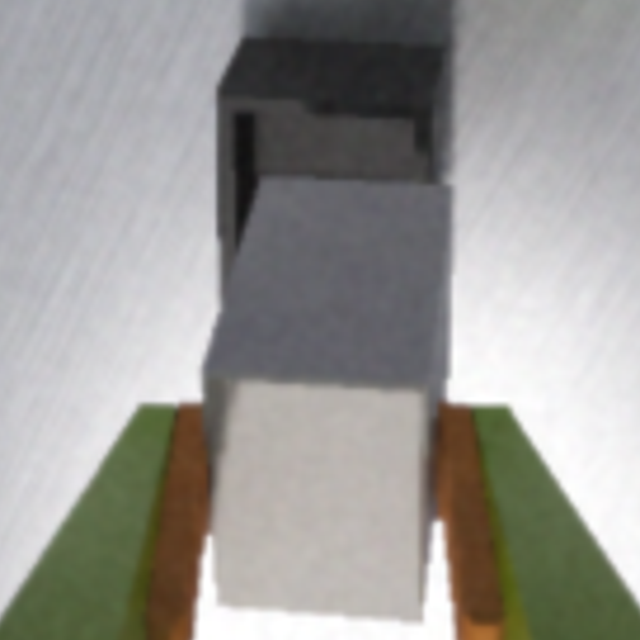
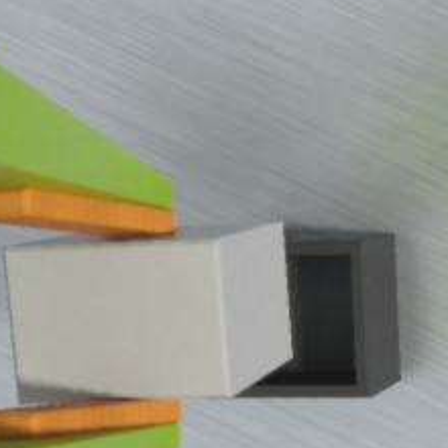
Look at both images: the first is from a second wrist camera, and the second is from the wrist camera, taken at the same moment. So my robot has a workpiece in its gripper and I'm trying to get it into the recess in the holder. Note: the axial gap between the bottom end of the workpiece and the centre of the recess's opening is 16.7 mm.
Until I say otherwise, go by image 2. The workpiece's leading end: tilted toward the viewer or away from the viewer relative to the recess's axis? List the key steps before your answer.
Leading end at x=196, y=293
20 mm back along its center line: x=140, y=313
If it were straight, that would be at x=122, y=312
The difference has a component of 16.6 px toward the viewer
At about 9.37 px/mm, that's 16.6 / 9.37 = 1.8 mm
Its back end leans asin(1.8 / 20) = 5° that way, so its leading end points away from the viewer
So: Away
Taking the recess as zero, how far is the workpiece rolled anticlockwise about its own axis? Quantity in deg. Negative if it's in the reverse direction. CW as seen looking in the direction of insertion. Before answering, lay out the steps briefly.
Across its leading end, its midline runs from x=191, y=229 to x=201, y=356
Matched to the recess, that would run from x=192, y=229 to x=200, y=356
So it's rolled about 1° anticlockwise
So: +1
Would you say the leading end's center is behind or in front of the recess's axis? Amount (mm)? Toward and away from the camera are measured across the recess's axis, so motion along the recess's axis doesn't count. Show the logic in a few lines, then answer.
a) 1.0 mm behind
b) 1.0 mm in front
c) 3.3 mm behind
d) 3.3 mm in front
Image 2: leading end at x=196, y=293, recess at x=267, y=321
Image 1: leading end at x=359, y=291, recess at x=321, y=228
Let g be the gap along the axis, d the offset away from image 2's camera, and s the offset downward in image 2
s ≈ -5.4 mm
In image 2 it looks 6.4 mm out along the axis: 0.34 g + 0.94 d + 0.04 s = 6.4
In image 1 it looks 4.1 mm out along the axis: 0.43 g - 0.79 d + 0.43 s = 4.1
Solving: g = 16.7 mm, d = 1.0 mm
So: a
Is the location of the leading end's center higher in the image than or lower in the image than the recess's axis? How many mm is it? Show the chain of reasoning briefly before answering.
Leading end at x=196, y=293, recess at x=267, y=321
Gap along the axis ≈ 16.7 mm
Pushed straight in, it lands at x=247, y=280
Its miss has a component of 44.7 px toward the top of the picture
Scale that way ≈ 8.22 px/mm
Offset = 44.7 / 8.22 = 5.4 mm
So: Higher, 5.4 mm
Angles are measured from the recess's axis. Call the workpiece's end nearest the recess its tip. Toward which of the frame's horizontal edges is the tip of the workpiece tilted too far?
Toward the top edge
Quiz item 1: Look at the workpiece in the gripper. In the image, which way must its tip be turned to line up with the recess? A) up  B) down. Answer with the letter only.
B
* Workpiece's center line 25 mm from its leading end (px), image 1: x=319, y=482
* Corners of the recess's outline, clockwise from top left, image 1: x=233, y=110, x=414, y=120, x=406, y=340, x=235, y=328
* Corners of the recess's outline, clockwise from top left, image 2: x=179, y=257, x=350, y=253, x=356, y=385, x=187, y=385
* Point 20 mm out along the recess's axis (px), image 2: x=208, y=341
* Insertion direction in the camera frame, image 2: [0.17, -0.16, 0.97]
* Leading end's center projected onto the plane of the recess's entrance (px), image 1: x=377, y=207
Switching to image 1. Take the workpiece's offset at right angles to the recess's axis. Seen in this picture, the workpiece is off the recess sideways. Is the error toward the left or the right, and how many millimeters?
Toward the right, 4.4 mm
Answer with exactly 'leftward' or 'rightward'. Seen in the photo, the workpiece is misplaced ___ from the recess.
rightward
